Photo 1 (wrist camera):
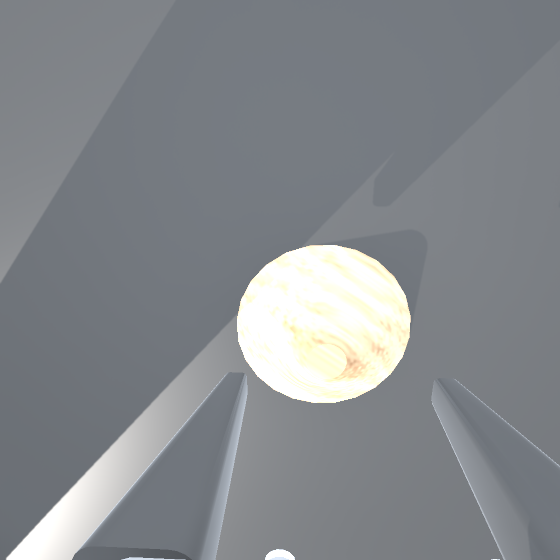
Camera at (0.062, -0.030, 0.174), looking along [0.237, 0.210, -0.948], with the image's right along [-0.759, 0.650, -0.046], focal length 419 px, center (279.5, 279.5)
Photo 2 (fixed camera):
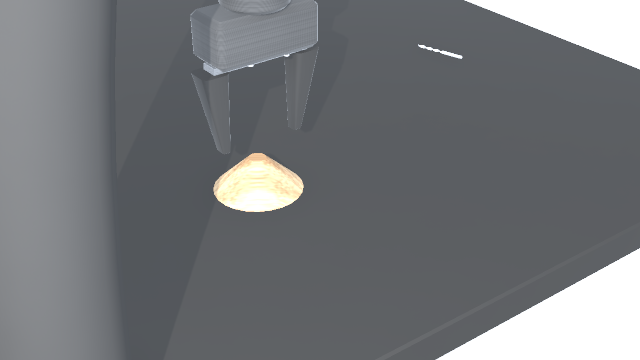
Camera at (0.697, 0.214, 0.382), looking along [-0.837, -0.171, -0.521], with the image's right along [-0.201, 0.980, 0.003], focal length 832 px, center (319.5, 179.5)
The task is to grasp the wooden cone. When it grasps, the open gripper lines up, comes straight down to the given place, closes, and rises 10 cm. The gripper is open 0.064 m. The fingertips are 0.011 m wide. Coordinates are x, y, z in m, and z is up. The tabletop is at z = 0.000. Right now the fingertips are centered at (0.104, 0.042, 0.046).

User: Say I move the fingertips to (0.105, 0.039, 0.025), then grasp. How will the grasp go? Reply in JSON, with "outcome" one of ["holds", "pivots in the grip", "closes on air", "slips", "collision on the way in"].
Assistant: {"outcome": "slips"}

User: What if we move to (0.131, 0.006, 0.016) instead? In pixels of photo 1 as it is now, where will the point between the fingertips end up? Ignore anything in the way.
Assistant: (227, 323)

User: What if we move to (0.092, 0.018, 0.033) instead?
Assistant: (320, 303)
